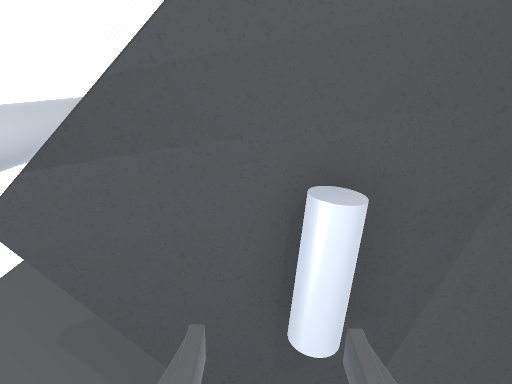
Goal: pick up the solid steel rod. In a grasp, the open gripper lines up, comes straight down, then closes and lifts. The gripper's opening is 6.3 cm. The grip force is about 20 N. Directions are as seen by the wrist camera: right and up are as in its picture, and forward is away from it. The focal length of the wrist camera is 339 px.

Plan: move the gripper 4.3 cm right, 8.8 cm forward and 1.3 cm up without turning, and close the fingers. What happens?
It's held firmly, and lifts cleanly.
